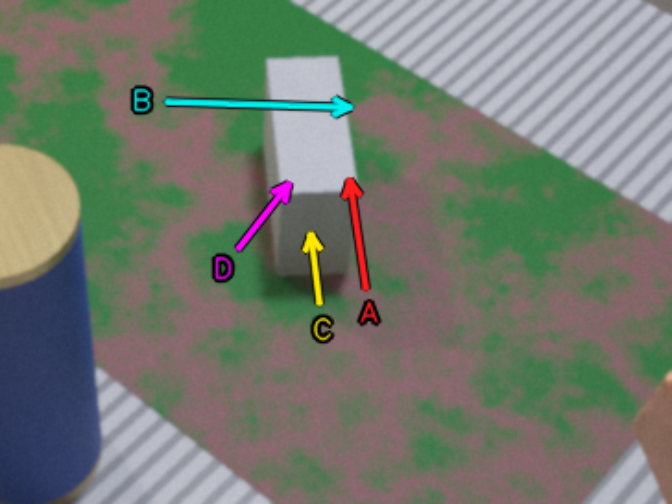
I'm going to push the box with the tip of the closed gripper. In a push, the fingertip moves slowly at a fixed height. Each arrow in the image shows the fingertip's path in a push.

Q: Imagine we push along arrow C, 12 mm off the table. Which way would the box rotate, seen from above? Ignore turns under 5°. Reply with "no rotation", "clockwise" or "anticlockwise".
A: no rotation

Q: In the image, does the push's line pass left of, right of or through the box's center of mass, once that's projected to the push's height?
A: Through it

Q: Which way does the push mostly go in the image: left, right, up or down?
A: up

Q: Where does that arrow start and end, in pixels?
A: From [319, 303] to [311, 234]
